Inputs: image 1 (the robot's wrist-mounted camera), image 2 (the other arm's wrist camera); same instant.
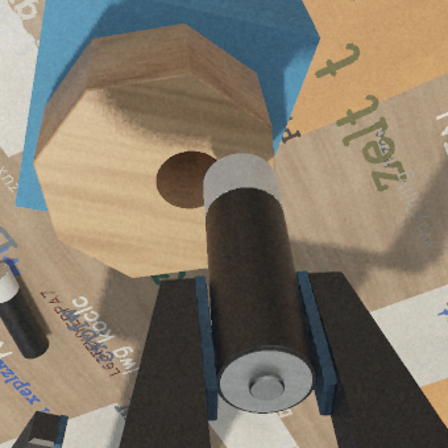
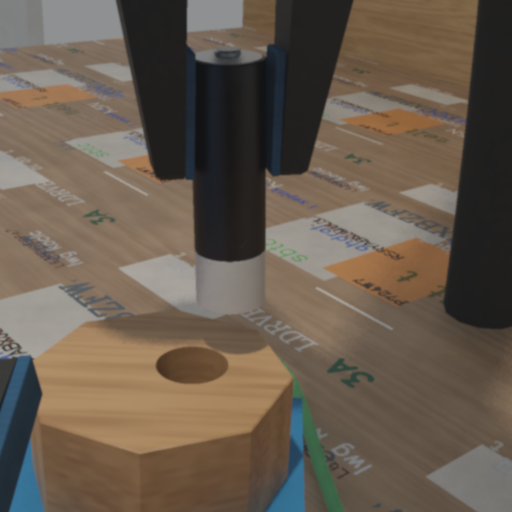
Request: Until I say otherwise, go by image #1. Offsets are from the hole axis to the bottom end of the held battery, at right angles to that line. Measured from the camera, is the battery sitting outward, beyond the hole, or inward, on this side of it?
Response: Inward
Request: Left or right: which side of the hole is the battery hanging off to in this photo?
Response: right
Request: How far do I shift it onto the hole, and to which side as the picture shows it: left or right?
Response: 10 mm to the left
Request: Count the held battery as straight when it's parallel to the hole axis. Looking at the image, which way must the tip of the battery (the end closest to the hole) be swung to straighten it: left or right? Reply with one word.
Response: left
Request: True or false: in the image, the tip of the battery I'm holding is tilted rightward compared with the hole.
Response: True
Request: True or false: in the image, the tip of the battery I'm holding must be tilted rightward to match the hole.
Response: False
